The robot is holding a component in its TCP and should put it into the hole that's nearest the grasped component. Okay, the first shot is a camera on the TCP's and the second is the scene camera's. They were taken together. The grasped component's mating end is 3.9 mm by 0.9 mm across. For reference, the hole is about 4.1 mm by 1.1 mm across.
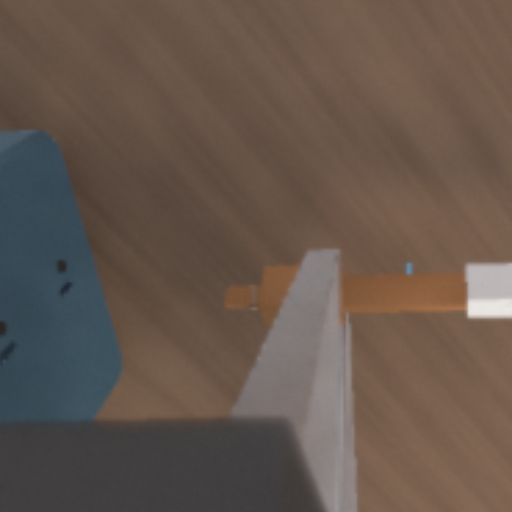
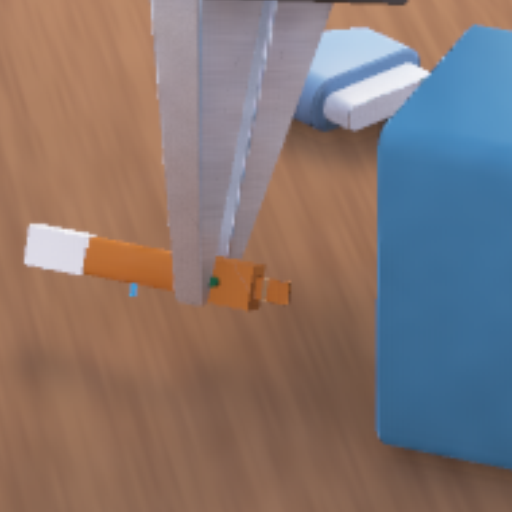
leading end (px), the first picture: [226, 297]
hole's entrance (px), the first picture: [67, 287]
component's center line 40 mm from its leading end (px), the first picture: [497, 290]
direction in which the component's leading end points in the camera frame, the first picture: [-1.00, 0.03, 0.04]
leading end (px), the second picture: [289, 294]
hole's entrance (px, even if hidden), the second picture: [422, 331]
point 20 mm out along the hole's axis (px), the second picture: [307, 308]
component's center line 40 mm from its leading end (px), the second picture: [65, 250]
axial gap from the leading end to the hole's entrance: 23.9 mm
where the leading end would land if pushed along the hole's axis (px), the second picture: [426, 320]
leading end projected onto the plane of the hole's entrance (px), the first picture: [67, 301]
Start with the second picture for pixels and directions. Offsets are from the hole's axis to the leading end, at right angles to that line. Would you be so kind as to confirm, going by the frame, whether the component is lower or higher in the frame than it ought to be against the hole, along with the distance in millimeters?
Higher, 1.8 mm
